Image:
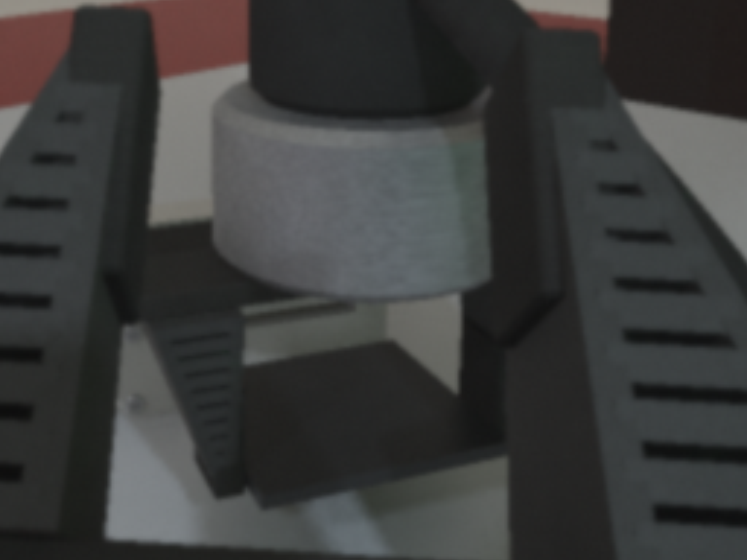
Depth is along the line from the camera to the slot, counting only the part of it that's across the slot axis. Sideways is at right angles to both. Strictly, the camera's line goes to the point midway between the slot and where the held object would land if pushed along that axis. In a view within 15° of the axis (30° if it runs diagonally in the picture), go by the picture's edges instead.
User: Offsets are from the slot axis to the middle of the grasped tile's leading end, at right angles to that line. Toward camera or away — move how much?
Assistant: 1.8 mm toward the camera.
